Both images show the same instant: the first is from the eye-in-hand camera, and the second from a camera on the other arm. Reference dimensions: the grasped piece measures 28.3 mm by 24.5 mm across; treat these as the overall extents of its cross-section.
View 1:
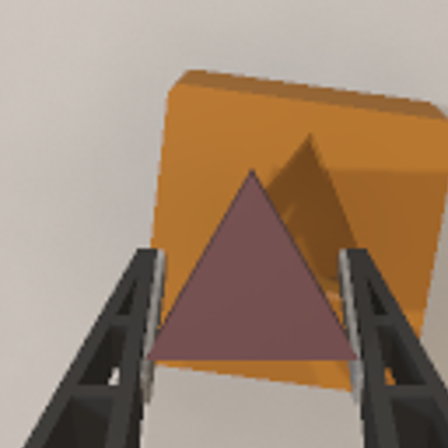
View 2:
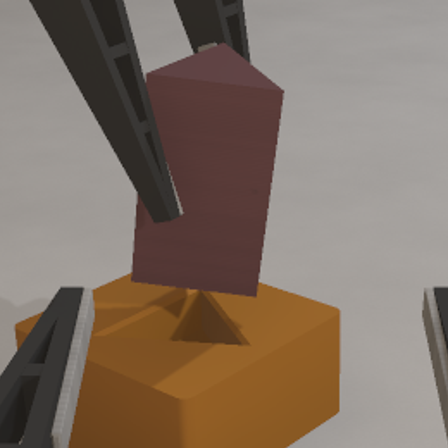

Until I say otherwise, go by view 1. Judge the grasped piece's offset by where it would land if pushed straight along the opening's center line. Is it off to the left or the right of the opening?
left
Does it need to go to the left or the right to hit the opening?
right
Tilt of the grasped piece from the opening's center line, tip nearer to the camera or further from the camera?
further
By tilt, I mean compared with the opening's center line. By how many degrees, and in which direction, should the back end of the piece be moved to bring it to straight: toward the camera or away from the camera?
10.2°, away from the camera
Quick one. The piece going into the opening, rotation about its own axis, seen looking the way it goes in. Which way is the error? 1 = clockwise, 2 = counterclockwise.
2
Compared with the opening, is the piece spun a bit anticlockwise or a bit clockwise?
anticlockwise
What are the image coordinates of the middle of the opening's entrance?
(295, 240)
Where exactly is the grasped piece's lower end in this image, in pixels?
(251, 258)
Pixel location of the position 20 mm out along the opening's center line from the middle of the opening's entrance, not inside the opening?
(297, 272)
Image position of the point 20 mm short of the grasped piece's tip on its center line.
(251, 272)
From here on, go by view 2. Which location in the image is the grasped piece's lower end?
(197, 271)
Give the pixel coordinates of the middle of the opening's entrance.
(181, 319)
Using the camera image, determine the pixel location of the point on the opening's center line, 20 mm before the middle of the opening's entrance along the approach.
(177, 238)
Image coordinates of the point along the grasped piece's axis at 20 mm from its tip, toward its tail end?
(205, 193)
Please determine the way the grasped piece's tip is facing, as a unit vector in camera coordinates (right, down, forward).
[-0.11, 0.86, 0.49]
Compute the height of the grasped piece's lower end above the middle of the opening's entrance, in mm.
9 mm
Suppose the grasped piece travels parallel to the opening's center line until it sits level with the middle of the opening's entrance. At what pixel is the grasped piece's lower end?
(198, 306)
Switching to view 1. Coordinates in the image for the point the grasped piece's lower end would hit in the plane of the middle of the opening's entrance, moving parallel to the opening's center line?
(253, 245)
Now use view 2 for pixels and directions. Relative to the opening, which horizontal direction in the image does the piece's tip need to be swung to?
Right
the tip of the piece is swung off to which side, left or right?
left
